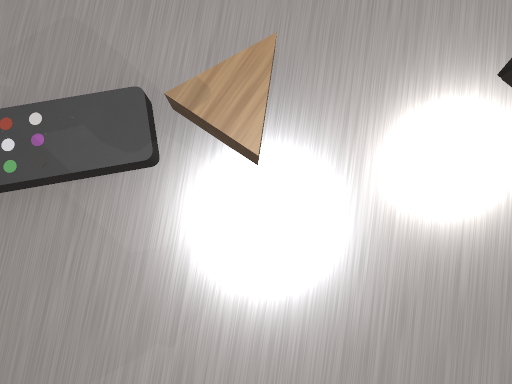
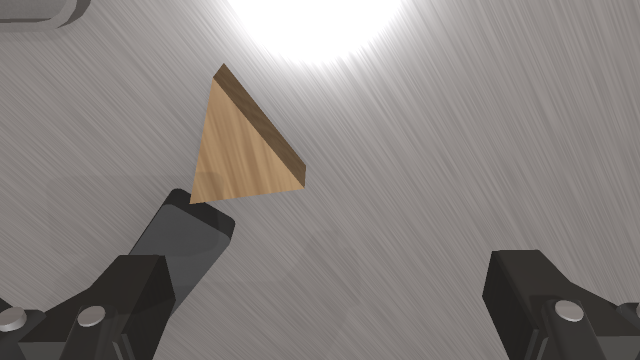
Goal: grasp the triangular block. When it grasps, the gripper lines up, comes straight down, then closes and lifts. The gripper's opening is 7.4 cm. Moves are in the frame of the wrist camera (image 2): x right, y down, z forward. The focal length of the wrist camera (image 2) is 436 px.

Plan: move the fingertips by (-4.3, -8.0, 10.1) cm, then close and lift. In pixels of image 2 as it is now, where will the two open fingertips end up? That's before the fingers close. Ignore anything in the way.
(153, 58) and (311, 55)

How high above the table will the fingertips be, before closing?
1.0 cm

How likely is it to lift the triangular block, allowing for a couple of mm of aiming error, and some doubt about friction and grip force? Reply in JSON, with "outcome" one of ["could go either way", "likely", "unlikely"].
{"outcome": "could go either way"}

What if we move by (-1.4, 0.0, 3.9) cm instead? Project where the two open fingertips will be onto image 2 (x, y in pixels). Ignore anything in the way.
(169, 251) and (397, 248)

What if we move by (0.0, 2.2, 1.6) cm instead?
(190, 344) and (463, 341)

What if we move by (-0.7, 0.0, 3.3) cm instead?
(184, 254) and (422, 251)
